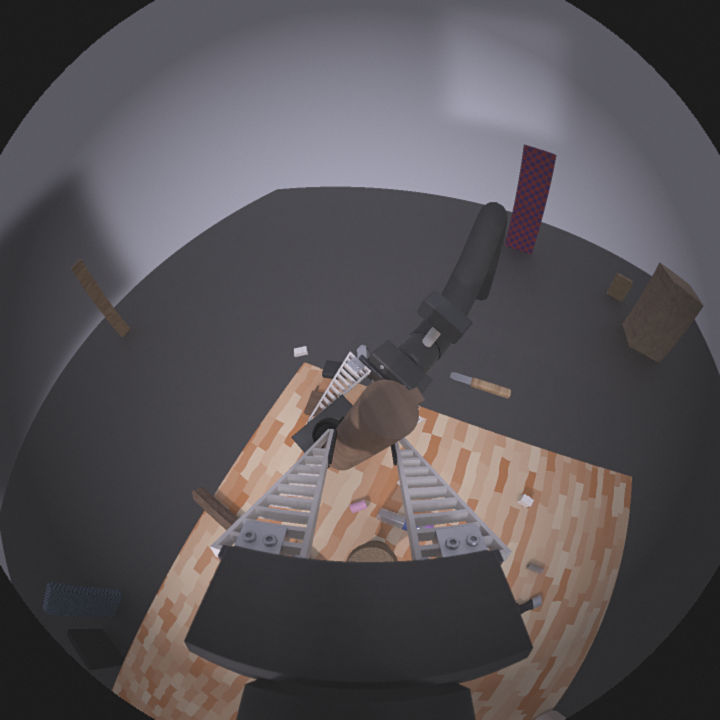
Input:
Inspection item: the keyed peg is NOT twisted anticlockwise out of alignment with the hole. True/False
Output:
True
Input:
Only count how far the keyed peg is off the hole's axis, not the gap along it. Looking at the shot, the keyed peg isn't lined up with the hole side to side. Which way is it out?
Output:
Right
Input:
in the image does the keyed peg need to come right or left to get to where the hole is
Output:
left
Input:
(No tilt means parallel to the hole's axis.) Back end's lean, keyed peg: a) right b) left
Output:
a
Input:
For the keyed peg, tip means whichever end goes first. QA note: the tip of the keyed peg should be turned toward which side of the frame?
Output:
Right
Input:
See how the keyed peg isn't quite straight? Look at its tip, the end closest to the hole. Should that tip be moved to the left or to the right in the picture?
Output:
Right
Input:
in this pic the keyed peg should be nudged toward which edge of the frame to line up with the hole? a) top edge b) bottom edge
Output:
a
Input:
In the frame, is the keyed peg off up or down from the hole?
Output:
down
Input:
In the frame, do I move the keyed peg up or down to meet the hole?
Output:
up
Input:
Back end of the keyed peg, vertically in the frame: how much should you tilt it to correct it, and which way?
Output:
8°, down
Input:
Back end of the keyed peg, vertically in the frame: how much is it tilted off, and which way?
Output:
8°, up
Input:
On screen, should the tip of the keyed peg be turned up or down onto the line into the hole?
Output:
up
